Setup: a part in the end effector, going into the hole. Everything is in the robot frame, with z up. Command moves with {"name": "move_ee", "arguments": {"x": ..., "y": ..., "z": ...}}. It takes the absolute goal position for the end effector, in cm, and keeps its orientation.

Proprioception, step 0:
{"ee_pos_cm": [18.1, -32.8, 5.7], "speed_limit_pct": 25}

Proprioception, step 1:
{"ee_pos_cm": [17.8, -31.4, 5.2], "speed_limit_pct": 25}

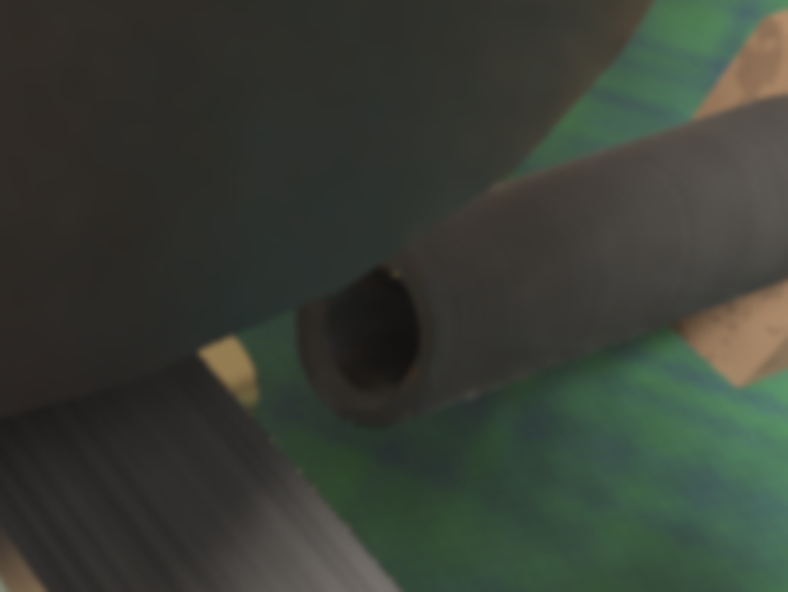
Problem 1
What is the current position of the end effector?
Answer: [17.8, -31.4, 5.2]
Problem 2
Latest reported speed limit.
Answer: 25%
